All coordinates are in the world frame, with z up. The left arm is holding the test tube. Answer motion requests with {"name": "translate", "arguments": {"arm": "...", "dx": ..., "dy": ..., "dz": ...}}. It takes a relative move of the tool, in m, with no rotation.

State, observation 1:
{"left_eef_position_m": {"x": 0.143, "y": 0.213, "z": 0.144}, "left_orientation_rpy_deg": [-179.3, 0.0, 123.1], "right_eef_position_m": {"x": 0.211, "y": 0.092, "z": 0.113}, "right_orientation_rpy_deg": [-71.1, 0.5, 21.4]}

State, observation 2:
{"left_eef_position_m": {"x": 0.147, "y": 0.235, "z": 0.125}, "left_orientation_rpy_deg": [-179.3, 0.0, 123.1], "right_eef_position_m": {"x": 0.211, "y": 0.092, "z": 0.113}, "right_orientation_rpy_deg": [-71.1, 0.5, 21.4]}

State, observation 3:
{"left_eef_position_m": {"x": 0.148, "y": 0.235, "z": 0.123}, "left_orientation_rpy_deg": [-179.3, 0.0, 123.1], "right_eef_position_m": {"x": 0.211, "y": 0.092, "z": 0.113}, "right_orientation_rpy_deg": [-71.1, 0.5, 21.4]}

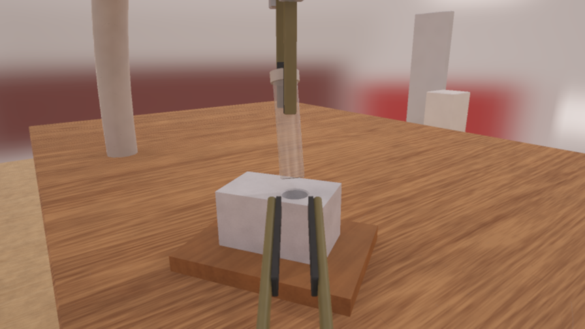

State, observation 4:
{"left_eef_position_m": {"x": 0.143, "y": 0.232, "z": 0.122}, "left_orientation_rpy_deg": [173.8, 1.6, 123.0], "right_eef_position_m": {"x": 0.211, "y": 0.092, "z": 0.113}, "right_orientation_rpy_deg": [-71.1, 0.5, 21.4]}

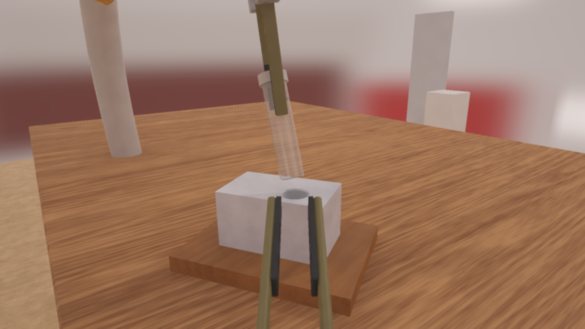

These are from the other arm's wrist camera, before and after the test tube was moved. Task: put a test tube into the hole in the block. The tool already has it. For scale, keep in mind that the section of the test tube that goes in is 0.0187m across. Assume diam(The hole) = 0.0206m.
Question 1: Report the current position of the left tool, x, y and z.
{"x": 0.143, "y": 0.232, "z": 0.122}
